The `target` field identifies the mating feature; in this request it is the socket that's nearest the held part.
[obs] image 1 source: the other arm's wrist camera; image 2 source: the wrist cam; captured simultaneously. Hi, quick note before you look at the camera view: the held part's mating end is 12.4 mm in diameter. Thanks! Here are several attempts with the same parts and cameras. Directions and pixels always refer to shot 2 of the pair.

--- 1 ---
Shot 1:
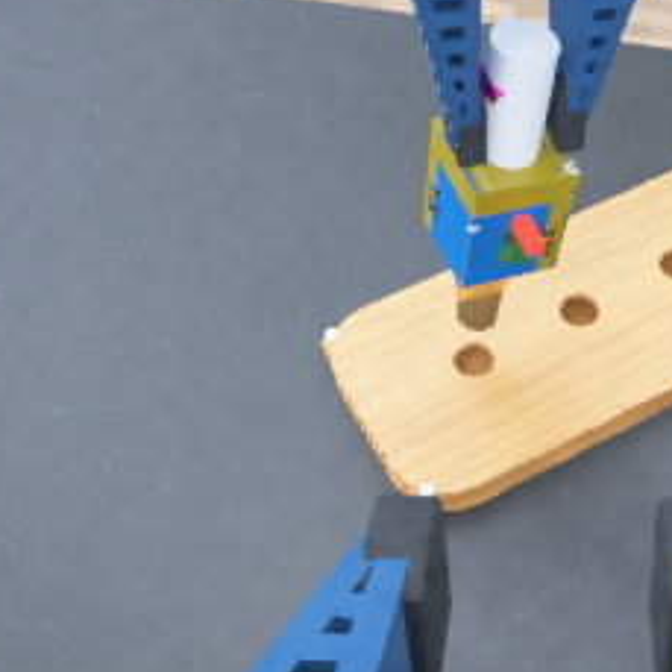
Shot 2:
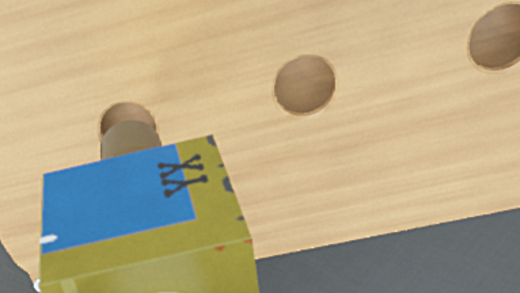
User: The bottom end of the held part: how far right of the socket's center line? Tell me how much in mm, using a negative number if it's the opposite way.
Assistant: 1.3
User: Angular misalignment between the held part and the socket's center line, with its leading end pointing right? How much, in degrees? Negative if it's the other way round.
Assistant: -10
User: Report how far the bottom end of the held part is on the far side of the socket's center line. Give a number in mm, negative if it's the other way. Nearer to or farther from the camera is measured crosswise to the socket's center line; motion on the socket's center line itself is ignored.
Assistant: -4.1
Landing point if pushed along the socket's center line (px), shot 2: (138, 115)
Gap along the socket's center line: 15.5 mm

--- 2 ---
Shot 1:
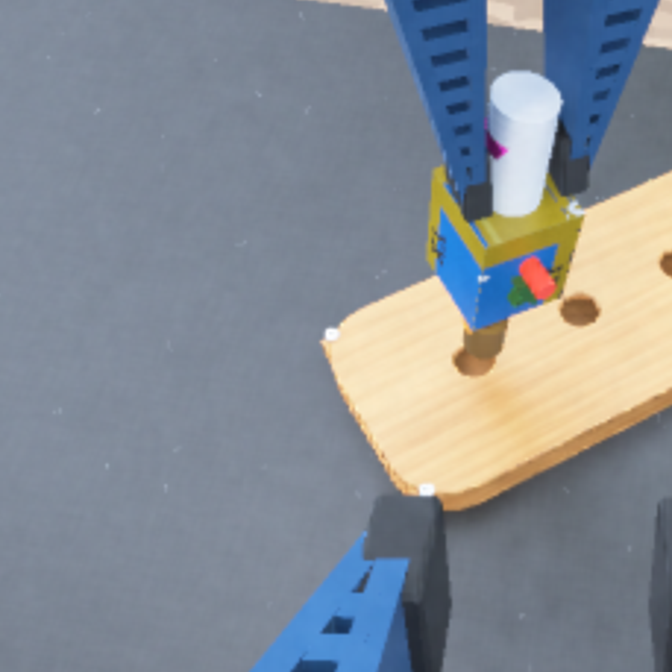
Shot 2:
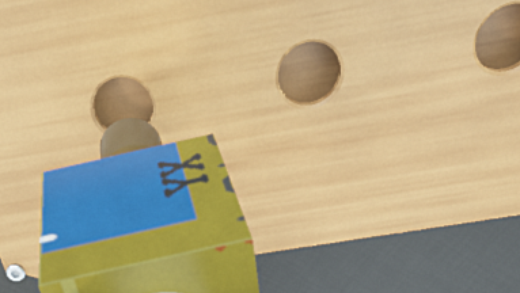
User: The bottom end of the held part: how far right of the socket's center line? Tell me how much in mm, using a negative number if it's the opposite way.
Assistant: 2.9
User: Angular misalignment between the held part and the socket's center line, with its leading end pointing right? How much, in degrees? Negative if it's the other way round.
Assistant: -8
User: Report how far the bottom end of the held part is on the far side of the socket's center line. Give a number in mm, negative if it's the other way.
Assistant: 3.0
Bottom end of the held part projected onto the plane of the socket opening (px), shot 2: (134, 125)
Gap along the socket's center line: 11.4 mm

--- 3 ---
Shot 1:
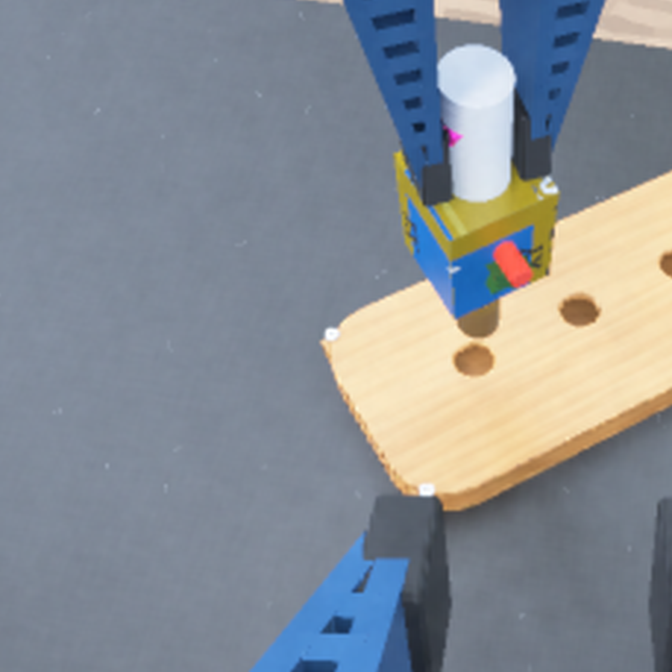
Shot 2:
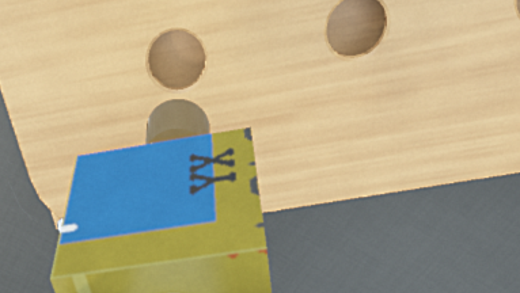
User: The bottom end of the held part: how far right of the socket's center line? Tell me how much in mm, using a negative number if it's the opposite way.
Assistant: 0.8
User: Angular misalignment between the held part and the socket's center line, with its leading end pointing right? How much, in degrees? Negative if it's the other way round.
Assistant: 0
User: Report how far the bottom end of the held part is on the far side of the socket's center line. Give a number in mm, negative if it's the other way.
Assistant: 5.3
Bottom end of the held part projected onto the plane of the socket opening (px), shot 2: (179, 86)
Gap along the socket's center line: 24.5 mm
